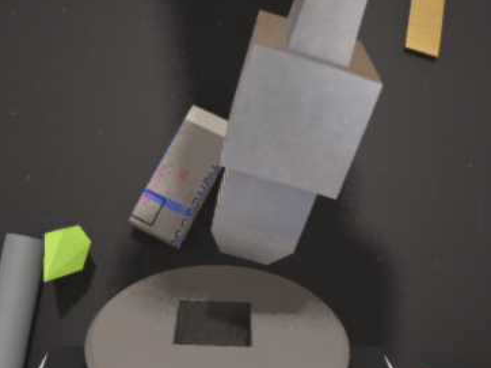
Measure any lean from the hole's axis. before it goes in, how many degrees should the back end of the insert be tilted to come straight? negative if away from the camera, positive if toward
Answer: -6°
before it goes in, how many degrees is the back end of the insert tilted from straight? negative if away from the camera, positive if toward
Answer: +6°
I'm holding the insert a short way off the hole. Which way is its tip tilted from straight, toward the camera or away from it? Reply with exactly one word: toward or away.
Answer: away
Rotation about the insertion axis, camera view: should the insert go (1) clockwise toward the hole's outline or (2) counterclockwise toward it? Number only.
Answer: 2
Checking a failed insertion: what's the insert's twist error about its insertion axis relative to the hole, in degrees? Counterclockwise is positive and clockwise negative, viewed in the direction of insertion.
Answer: -3°
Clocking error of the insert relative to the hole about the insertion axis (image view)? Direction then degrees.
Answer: CW 3 deg
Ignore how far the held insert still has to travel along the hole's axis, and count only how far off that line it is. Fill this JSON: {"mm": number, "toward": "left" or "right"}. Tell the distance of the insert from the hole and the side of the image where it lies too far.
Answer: {"mm": 4.9, "toward": "right"}
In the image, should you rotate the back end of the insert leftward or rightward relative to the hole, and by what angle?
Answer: Leftward, 14°
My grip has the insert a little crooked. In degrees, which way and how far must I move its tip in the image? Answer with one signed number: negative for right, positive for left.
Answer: -14°
